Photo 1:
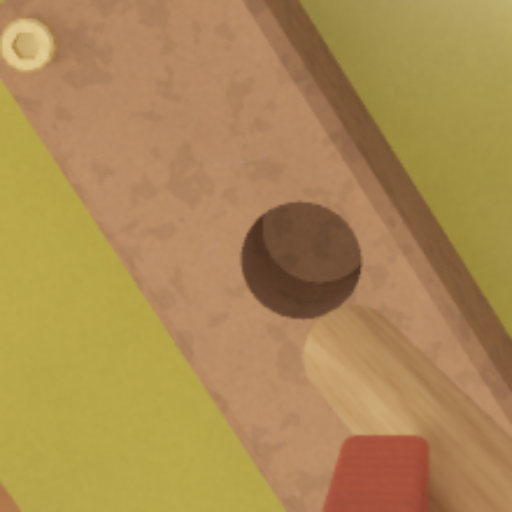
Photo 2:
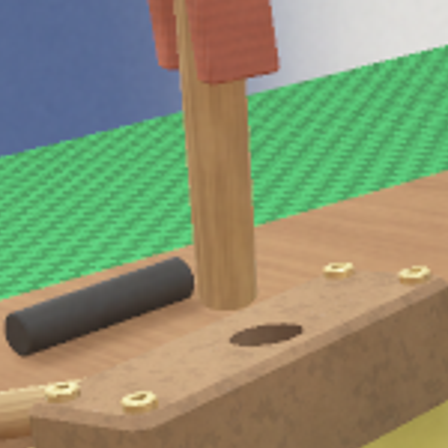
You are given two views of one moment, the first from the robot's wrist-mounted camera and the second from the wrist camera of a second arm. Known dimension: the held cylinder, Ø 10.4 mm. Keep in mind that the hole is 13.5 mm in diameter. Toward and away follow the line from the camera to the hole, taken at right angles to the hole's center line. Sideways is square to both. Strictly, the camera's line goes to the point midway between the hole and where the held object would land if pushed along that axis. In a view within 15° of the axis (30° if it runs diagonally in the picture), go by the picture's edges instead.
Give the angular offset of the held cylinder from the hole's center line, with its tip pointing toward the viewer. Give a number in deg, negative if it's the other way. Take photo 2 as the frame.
-20

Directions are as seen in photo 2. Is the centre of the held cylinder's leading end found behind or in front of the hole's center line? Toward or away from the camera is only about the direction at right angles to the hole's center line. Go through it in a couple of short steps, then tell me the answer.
Photo 2: tip at (227, 294), hole at (266, 334)
Photo 1: tip at (351, 352), hole at (301, 260)
Let g be the gap along the axis, d the offset away from photo 2's camera, and s the offset to the right in photo 2
s ≈ -5.6 mm
In photo 2 it looks 7.9 mm out along the axis: 0.96 g + 0.27 d = 7.9
In photo 1 it looks 9.2 mm across the axis (right is positive): -0.97 d - 0.22 s = 9.2
Solving: g = 10.5 mm, d = -8.2 mm
=> In front

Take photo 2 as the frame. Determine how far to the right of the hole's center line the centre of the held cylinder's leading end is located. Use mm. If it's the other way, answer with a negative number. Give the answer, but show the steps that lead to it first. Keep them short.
Tip at (227, 294), hole at (266, 334)
Gap along the axis ≈ 10.4 mm
Pushed straight in, it lands at (236, 352)
Its miss has a component of 31.8 px to the left
Scale that way ≈ 5.71 px/mm
Offset = 31.8 / 5.71 = 5.6 mm
=> -5.6

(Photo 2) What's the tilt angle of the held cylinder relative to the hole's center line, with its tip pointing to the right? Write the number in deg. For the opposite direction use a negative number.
-4
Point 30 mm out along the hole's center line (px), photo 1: (262, 335)
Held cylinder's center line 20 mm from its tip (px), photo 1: (404, 410)
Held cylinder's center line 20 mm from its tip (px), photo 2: (220, 193)
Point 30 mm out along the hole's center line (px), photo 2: (241, 168)
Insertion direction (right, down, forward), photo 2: [0.15, 0.94, 0.32]
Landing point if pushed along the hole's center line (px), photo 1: (360, 325)
